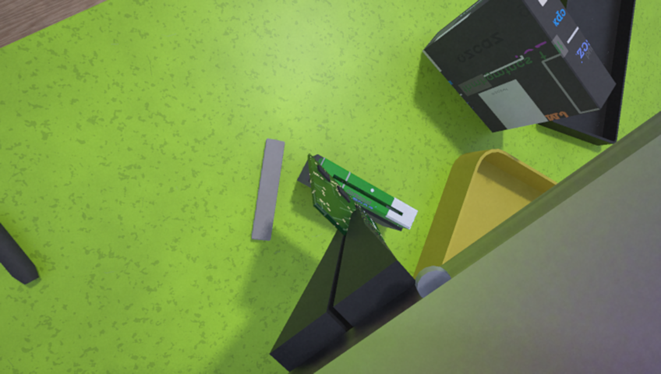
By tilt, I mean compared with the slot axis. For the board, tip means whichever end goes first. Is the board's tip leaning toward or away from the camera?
It's leaning away from the camera.

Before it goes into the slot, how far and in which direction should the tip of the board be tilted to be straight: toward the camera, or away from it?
9° toward the camera

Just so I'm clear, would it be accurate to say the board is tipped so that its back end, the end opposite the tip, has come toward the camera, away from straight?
Yes

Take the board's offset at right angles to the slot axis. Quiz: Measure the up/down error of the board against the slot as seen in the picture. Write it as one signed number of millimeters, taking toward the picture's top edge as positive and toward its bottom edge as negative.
+1.6 mm

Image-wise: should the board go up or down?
Down

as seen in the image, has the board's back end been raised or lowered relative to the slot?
it's been lowered.

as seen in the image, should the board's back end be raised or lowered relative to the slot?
it should be raised.

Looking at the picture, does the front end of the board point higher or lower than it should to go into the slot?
higher

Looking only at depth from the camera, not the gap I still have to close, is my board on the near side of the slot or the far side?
It's on the near side.

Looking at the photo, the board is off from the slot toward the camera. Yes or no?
Yes

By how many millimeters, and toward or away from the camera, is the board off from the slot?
27.4 mm toward the camera.

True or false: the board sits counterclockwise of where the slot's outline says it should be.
False.
